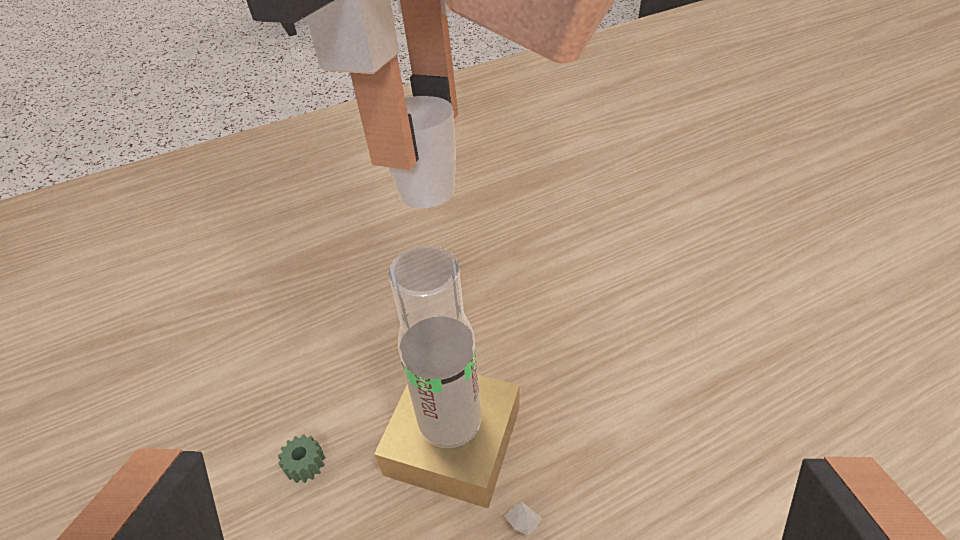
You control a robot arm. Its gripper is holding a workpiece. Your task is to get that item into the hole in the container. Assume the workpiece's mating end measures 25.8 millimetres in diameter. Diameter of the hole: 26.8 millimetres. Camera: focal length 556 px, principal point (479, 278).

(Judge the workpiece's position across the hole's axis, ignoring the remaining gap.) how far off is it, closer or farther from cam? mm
closer, 4 mm
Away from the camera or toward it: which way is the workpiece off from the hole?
toward
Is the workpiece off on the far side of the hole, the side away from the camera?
No
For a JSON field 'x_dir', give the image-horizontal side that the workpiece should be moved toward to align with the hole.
left
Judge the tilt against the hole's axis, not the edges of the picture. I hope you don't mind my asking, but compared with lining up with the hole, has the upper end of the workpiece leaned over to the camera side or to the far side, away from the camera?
Far side
